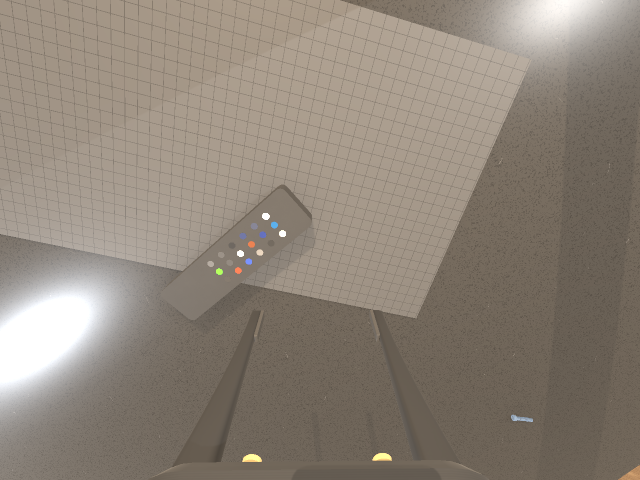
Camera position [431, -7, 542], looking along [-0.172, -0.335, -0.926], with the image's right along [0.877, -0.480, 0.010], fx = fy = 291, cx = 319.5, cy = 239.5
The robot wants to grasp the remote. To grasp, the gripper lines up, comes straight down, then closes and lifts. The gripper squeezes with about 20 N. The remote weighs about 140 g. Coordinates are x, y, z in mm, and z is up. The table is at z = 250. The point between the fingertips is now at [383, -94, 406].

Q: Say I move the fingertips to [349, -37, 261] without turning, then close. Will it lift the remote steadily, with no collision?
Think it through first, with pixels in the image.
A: Open fingertips: [229, 194] and [289, 194]
Their height above the table: 11 mm
Way in: a finger hits the remote at [288, 194].
Answer: No.
